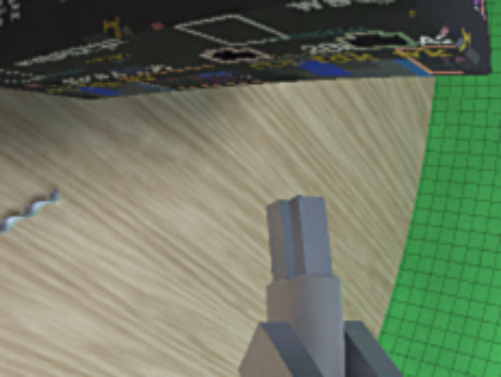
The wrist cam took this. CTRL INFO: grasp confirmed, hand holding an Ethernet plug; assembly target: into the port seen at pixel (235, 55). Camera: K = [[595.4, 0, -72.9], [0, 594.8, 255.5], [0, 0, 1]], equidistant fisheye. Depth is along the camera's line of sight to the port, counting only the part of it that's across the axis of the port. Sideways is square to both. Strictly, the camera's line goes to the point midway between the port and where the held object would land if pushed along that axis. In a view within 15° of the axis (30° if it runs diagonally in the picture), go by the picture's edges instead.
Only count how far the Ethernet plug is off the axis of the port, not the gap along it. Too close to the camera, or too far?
Too close.
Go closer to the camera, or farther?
Farther.
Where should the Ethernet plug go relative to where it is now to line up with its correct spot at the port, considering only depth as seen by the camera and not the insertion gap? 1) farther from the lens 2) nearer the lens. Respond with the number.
1
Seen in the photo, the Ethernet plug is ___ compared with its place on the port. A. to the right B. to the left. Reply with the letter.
A
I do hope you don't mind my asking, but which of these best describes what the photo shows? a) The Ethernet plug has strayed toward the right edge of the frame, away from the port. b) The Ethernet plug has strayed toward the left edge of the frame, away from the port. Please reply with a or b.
a
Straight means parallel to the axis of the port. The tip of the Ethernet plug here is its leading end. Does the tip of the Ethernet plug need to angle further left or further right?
Further right
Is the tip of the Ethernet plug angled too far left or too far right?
Too far left
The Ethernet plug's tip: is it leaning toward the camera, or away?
away
